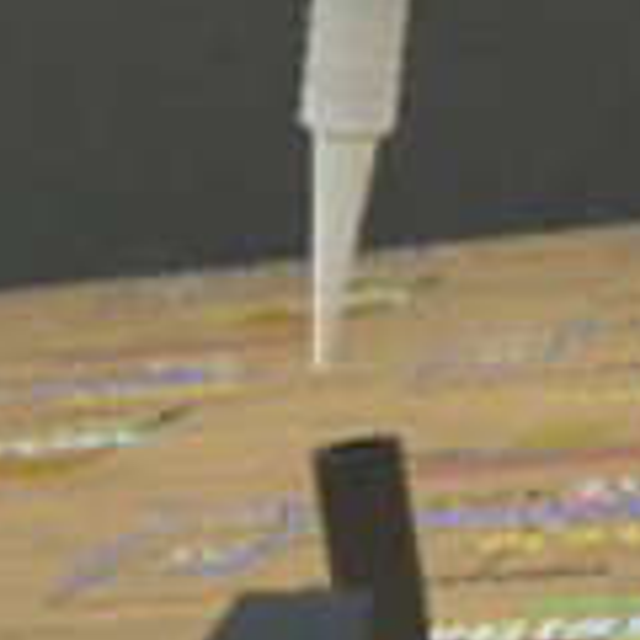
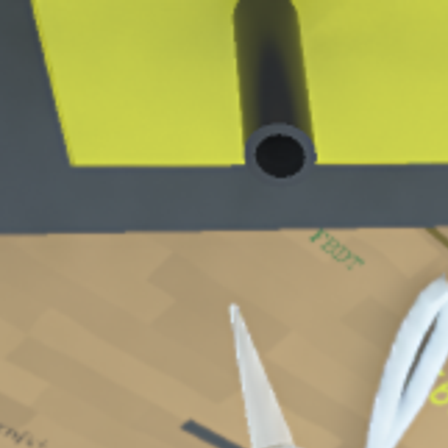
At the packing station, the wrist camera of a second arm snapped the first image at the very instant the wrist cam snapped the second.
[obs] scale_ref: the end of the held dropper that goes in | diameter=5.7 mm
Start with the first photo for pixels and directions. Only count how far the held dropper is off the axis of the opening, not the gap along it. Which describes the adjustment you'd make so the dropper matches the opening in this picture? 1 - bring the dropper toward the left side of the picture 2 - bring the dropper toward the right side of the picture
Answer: 2

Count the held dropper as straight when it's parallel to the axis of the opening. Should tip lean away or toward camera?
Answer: toward

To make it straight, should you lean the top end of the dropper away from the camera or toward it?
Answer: away

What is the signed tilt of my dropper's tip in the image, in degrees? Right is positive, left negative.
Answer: -14°

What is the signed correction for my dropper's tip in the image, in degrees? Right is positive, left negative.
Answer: 14°

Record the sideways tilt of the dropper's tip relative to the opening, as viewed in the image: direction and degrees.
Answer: Left, 14°

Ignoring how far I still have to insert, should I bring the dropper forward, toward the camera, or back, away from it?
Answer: I should bring it back.

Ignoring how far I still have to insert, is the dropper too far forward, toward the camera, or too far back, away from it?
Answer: It's too far forward.
